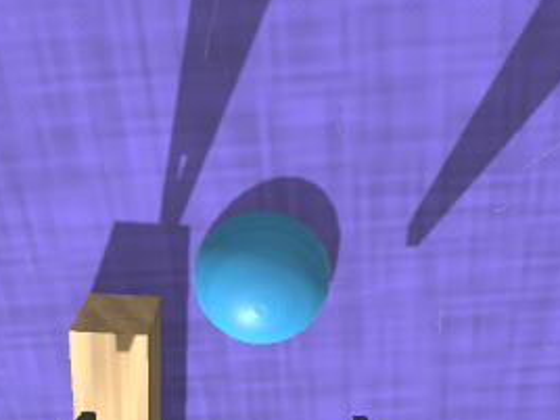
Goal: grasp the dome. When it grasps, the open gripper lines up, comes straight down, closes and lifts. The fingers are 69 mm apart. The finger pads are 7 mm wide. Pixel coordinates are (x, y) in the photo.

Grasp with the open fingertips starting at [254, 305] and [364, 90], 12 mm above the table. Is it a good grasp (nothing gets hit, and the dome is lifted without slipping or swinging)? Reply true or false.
false
